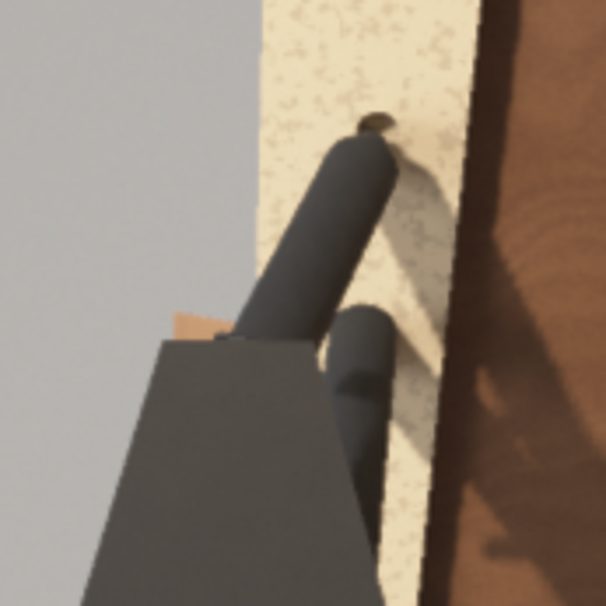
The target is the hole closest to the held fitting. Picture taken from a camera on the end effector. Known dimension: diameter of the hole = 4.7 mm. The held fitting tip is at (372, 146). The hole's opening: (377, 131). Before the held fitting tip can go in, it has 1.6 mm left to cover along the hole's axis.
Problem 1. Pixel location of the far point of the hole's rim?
(375, 150)
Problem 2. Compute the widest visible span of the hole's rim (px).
44
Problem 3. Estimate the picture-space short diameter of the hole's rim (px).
39
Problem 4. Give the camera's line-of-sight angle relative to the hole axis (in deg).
28
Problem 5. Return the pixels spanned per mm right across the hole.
9.3
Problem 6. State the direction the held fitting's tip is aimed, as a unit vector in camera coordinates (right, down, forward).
[0.30, -0.61, 0.73]
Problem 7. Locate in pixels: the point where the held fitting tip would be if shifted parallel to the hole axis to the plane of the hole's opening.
(373, 139)
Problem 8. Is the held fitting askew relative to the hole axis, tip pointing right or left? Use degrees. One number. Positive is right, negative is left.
10
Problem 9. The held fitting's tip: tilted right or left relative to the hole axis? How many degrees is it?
10° right
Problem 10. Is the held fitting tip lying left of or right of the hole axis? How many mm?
0.4 mm left
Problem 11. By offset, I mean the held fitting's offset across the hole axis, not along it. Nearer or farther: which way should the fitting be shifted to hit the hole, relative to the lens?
Nearer
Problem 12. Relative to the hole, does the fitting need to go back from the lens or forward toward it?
Forward toward the lens, 1.1 mm.
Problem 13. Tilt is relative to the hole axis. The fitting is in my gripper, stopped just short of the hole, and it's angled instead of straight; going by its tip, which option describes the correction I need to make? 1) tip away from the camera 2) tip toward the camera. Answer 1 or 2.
1
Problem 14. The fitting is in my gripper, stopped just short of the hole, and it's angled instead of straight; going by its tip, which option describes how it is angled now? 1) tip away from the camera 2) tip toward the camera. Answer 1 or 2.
2
